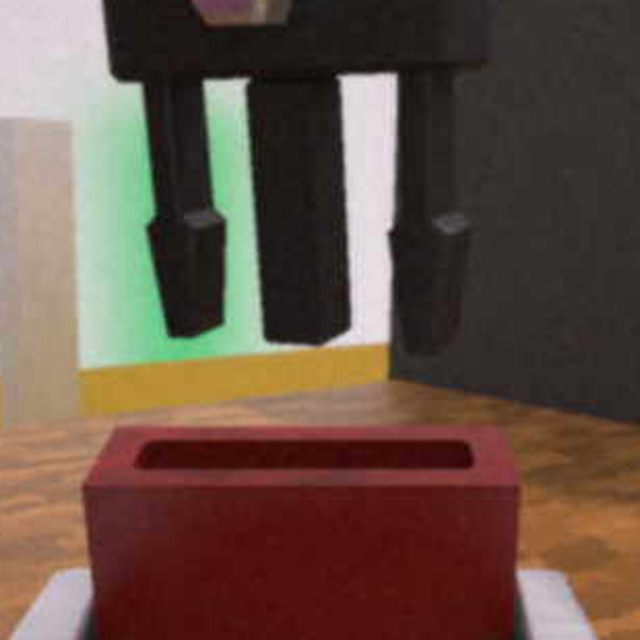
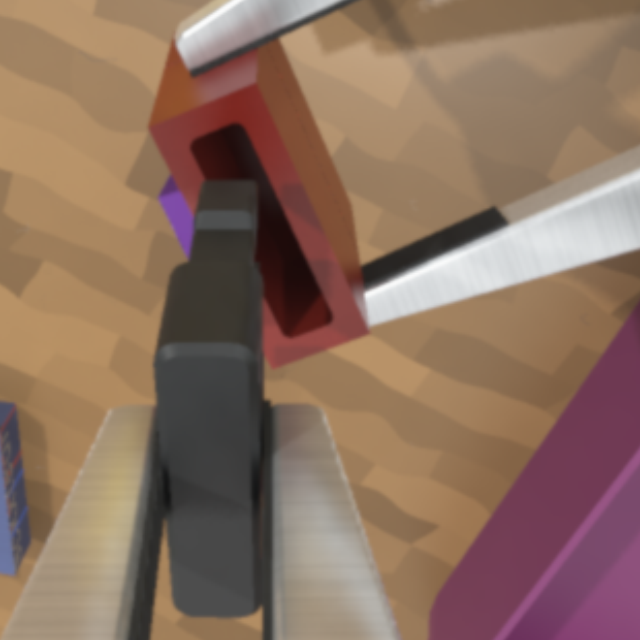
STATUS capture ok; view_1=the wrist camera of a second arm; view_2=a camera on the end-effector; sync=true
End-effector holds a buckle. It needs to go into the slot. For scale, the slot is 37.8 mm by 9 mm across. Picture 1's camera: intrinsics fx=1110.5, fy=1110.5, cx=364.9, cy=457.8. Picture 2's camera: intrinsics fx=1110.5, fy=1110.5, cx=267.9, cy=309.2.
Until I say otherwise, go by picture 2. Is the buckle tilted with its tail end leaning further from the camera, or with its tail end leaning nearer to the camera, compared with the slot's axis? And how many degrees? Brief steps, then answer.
Leading end at [232, 282]
30 mm back along its center line: [220, 407]
If it were straight, that would be at [224, 397]
The difference has a component of 10.6 px further from the camera
At about 6.65 px/mm, that's 10.6 / 6.65 = 1.6 mm
Its tail end leans asin(1.6 / 30) = 3° that way, so its leading end points nearer to the camera
Answer: 3° further
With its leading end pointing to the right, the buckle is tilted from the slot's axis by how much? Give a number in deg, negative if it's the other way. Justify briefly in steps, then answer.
Leading end at [232, 282]
30 mm back along its center line: [220, 407]
If it were straight, that would be at [224, 397]
The difference has a component of 4.1 px to the left
At about 8.06 px/mm, that's 4.1 / 8.06 = 0.5 mm
Its tail end leans asin(0.5 / 30) = 1° that way, so its leading end points to the right
Answer: 1
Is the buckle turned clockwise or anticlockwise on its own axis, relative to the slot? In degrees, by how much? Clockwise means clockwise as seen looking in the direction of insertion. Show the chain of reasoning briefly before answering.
Across its leading end, its midline runs from [205, 282] to [259, 282]
Matched to the slot, that would run from [207, 291] to [257, 273]
So it's rolled about 23° clockwise
Answer: 23° clockwise
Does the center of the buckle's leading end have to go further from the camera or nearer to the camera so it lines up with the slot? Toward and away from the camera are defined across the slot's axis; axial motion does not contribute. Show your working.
Picture 2: leading end at [232, 282], slot at [264, 236]
Picture 1: leading end at [308, 337], slot at [305, 454]
Let g be the gap along the axis, d the offset away from picture 2's camera, and s the offset to the right in picture 2
s ≈ -4.6 mm
In picture 2 it looks 6.9 mm out along the axis: 0.44 g + 0.9 d + 0.03 s = 6.9
In picture 1 it looks 13.1 mm out along the axis: 0.93 g + 0.18 d - 0.32 s = 13.1
Solving: g = 12.1 mm, d = 1.9 mm
Answer: nearer
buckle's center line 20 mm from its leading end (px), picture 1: [298, 155]
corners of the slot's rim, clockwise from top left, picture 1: [145, 439], [469, 439], [476, 469], [130, 469]
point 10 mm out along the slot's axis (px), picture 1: [303, 369]
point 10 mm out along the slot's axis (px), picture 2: [264, 265]
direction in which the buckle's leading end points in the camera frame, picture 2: [0.02, -0.54, 0.84]
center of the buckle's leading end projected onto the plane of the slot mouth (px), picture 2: [234, 245]
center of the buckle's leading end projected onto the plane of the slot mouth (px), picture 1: [310, 438]
